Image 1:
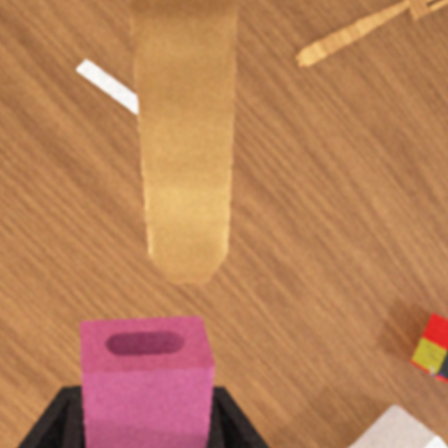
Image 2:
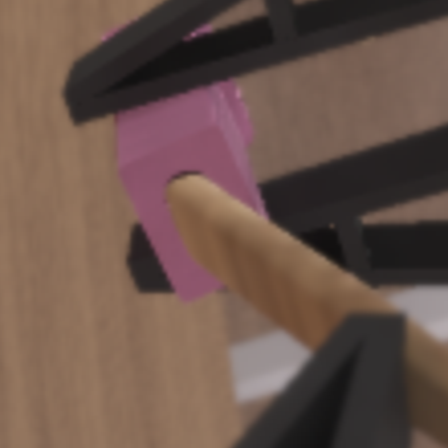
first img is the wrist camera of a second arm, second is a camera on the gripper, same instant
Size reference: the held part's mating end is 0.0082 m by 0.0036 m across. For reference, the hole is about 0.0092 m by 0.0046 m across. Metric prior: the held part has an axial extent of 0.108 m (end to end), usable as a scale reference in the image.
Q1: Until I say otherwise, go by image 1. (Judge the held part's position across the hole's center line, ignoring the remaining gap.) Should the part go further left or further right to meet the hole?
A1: left
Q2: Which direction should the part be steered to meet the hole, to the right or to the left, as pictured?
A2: It should be steered to the left.
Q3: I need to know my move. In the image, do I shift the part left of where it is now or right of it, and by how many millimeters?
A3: Left of it, 4.6 mm
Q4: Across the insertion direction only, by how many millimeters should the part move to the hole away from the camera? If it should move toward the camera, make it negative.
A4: -1.0 mm
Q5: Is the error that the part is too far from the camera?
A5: Yes
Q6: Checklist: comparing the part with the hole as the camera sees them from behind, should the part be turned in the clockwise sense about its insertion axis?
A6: No
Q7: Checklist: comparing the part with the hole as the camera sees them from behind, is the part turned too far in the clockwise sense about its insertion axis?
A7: Yes
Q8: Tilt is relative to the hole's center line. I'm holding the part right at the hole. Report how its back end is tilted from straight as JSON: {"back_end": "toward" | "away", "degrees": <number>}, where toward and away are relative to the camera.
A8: {"back_end": "toward", "degrees": 19}
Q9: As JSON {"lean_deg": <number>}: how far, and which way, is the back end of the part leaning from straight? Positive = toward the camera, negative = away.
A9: {"lean_deg": 19}
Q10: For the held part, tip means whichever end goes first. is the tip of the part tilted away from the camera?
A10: yes
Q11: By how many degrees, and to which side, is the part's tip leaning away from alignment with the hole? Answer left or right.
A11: 3 degrees, right
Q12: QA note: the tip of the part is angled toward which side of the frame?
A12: Right
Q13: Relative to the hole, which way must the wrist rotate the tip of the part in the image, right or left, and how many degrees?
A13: Left, 3 degrees
